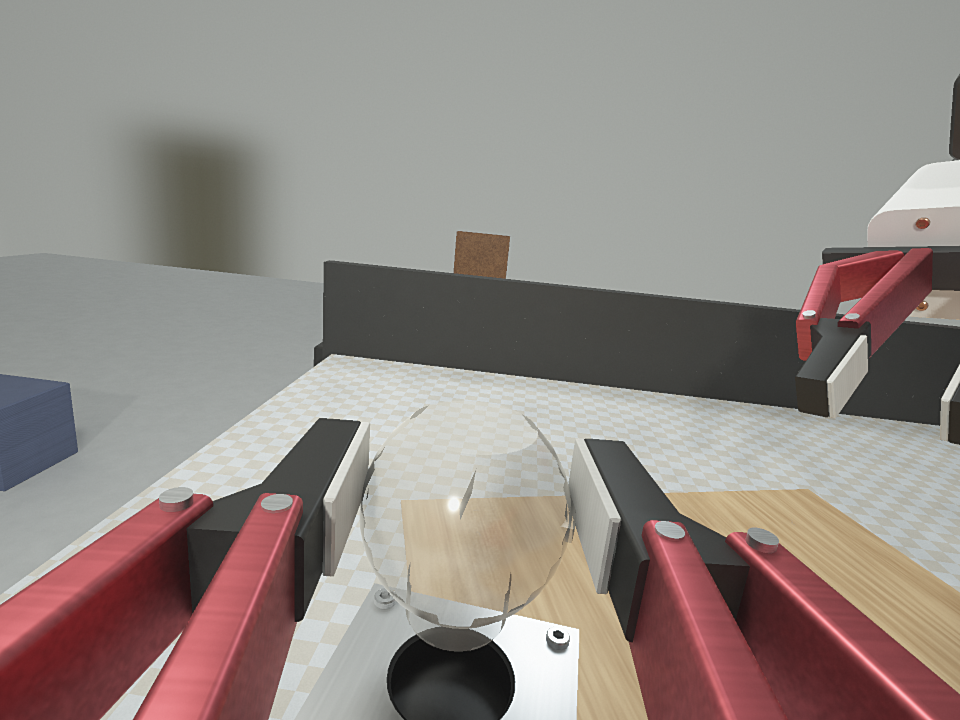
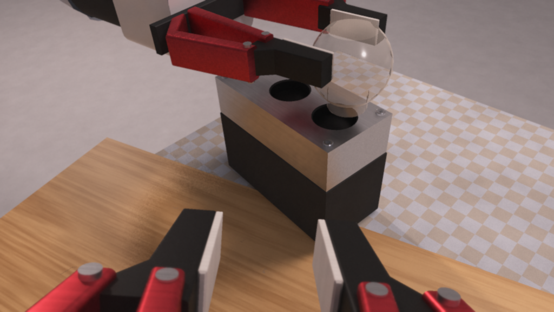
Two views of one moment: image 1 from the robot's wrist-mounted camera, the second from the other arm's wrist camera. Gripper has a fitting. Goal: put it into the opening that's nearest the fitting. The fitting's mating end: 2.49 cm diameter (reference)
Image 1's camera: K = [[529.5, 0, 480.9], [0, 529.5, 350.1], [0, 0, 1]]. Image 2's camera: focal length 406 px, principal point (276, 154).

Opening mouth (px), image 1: (451, 675)
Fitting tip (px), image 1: (456, 612)
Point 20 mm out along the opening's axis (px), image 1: (458, 605)
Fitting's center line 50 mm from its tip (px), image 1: (474, 424)
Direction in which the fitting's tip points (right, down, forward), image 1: [-0.09, 0.96, 0.27]
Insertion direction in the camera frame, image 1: [-0.09, 0.96, 0.27]
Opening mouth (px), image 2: (334, 116)
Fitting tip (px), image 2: (346, 106)
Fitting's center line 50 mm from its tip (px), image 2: (352, 29)
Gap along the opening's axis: 10.6 mm
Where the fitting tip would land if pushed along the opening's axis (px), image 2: (345, 120)
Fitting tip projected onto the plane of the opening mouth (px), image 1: (452, 646)

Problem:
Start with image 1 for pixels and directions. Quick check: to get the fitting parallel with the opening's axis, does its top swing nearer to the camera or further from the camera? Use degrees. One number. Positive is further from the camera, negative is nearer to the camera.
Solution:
0

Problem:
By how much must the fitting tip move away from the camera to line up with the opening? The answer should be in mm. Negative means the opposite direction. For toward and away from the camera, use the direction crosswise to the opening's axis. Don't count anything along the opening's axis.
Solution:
-8.4

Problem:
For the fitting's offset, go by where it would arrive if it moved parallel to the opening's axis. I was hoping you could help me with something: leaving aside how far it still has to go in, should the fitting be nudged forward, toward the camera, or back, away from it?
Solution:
forward
